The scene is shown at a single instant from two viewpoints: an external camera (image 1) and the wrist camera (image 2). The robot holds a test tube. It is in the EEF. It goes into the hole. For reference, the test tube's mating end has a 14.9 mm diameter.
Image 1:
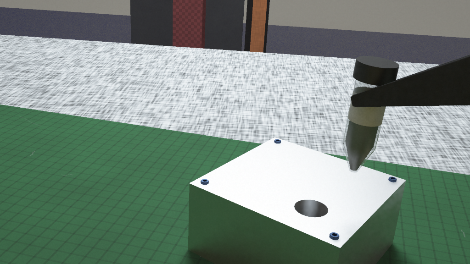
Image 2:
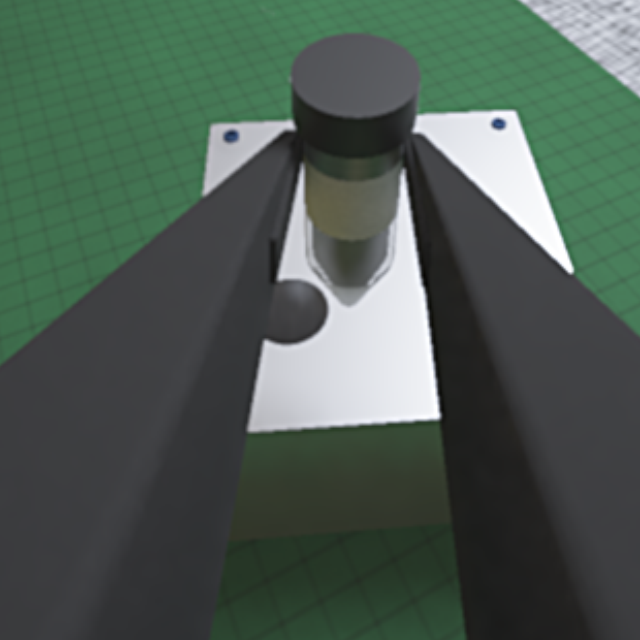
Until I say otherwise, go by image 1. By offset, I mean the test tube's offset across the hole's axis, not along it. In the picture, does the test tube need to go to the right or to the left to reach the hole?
It needs to go to the left.
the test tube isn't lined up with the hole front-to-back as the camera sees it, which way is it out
back, away from the camera
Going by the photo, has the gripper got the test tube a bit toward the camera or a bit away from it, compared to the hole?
A bit away from the camera, 5 mm.
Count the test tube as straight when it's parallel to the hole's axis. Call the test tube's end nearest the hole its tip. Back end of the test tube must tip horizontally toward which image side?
Left
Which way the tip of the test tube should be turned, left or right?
It should be turned to the right.
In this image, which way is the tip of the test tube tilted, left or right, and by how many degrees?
Left, 3 degrees
